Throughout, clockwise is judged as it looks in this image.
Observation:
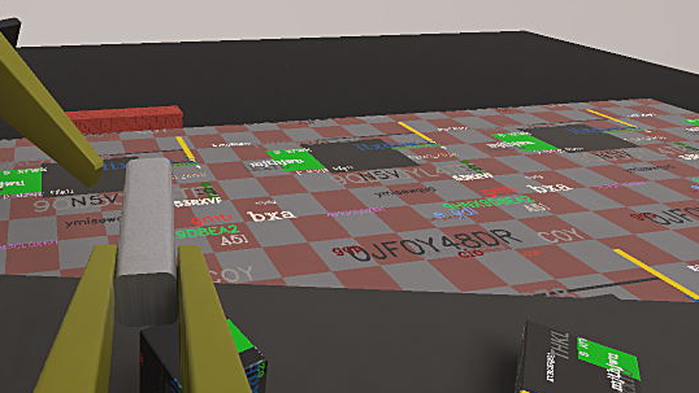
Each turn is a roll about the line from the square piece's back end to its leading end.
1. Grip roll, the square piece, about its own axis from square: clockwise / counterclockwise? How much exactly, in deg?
5° counterclockwise
